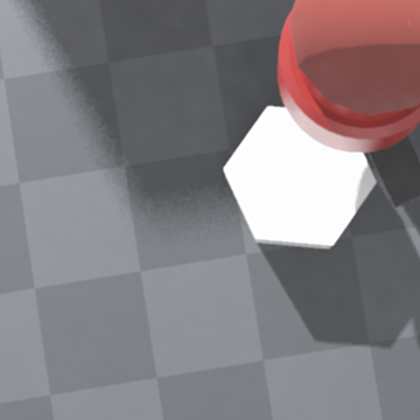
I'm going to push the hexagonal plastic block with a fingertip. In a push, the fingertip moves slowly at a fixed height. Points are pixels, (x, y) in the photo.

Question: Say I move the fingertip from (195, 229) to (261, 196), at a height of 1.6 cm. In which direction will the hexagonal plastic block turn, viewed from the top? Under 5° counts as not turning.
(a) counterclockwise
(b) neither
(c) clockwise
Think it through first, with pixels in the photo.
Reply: In the photo, it goes mostly right.
The center of mass is at (299, 179).
The push's line passes through the center of mass.
Pushing right, through the center of mass, slides it with almost no turn.
Answer: b
